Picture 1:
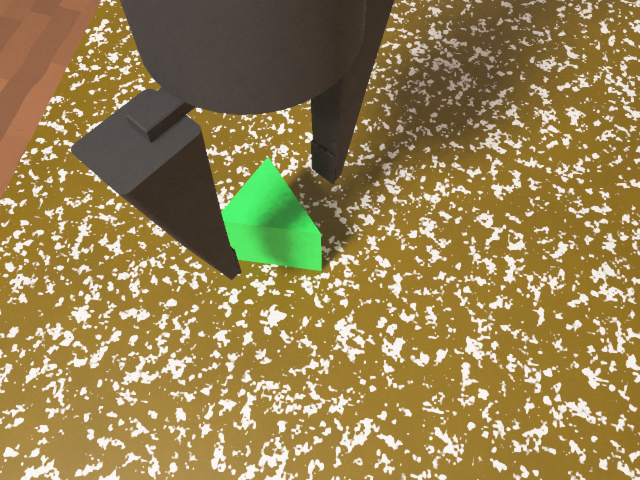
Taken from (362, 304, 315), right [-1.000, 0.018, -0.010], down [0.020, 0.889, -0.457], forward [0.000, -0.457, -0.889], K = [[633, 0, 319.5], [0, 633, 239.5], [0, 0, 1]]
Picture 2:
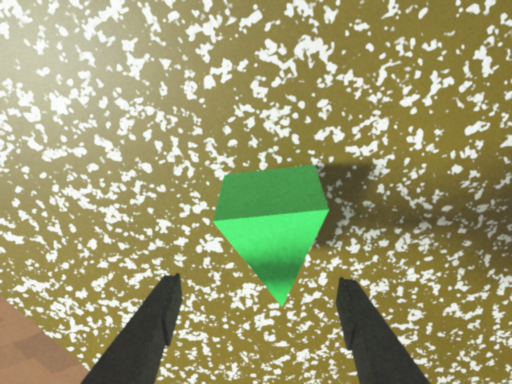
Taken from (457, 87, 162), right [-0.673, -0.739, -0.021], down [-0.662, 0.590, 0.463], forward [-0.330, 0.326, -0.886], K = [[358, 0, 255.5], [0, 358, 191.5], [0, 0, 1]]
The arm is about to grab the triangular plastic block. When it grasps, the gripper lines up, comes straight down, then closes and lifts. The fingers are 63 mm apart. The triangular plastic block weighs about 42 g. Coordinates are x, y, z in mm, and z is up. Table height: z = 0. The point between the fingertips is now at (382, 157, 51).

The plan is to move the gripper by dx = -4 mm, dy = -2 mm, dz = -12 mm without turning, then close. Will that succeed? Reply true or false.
true

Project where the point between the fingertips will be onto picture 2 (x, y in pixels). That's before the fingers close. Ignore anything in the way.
(268, 270)

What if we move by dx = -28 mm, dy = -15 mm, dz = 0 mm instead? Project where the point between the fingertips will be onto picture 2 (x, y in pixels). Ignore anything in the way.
(329, 308)

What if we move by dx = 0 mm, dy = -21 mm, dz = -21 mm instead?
(295, 230)
